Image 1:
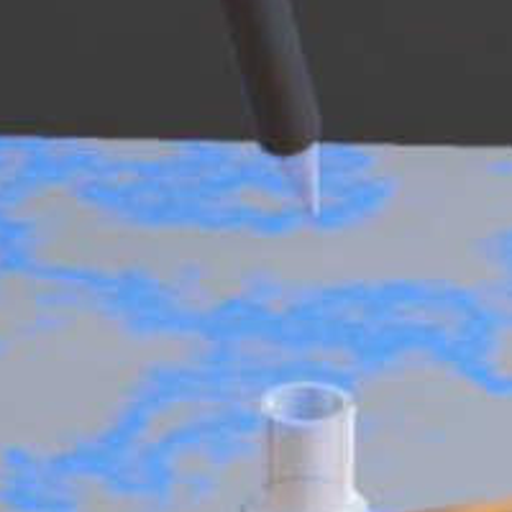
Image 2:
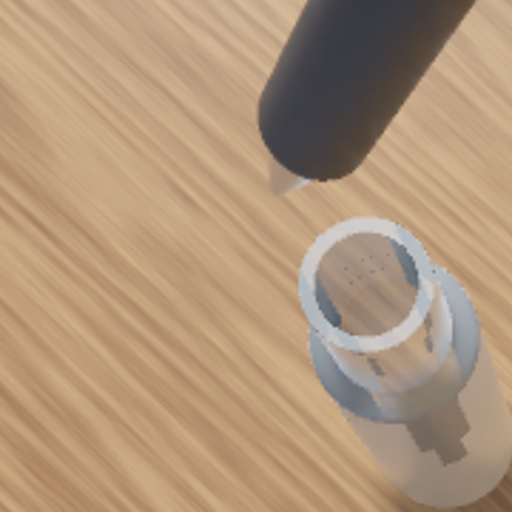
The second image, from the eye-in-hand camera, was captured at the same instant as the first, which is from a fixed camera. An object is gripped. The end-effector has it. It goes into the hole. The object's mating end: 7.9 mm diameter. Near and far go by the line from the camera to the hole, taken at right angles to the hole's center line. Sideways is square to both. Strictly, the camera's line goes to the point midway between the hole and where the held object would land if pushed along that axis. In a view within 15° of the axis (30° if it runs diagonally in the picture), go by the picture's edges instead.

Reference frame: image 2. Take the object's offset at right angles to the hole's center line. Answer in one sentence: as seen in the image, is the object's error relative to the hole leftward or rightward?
Its error is leftward.
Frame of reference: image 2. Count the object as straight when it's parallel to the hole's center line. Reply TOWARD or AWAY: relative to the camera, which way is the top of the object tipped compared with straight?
TOWARD
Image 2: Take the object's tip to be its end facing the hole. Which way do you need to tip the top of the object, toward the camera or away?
away
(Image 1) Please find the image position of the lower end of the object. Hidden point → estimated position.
(311, 214)
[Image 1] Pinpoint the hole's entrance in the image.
(306, 403)
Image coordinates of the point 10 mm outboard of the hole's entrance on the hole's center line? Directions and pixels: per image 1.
(307, 346)
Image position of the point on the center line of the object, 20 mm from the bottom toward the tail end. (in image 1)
(285, 118)
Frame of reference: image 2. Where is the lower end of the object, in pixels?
(277, 187)
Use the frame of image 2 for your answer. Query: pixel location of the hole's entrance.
(366, 284)
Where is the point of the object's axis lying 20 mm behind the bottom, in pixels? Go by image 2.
(323, 110)
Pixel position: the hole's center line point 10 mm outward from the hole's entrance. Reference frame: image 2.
(350, 253)
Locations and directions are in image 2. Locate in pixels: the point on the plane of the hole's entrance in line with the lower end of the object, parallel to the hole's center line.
(338, 294)
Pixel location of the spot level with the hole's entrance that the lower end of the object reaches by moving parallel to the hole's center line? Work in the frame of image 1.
(309, 393)
